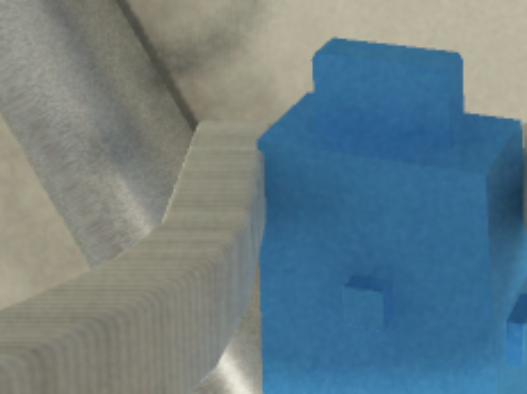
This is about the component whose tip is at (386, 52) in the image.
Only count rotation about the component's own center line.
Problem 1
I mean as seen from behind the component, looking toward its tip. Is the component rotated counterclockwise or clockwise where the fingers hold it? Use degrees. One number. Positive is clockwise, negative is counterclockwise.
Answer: -22

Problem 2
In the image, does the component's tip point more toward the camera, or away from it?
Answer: toward
